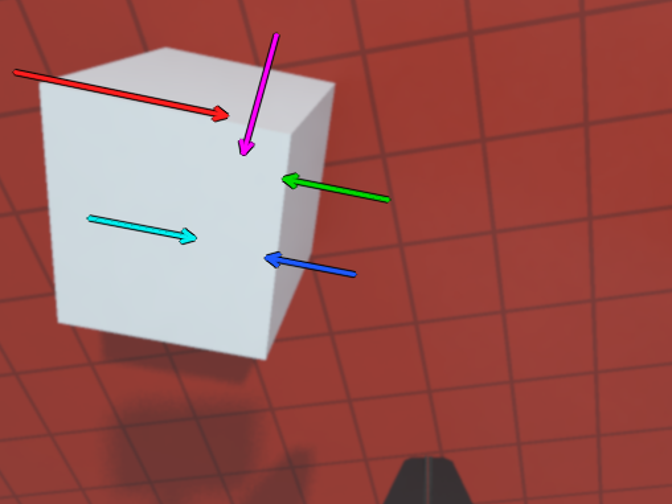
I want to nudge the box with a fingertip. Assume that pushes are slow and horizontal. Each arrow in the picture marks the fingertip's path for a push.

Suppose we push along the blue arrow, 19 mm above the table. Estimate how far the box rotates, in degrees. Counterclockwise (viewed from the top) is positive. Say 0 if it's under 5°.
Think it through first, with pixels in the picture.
The push goes from (354, 274) to (267, 257).
In the picture, it goes mostly left.
The center of mass is at (211, 190). Projected to the push's height, it's at (231, 169).
The push's line passes below the center of mass.
Pushing left, below the center of mass, turns it clockwise.
Answer: -29
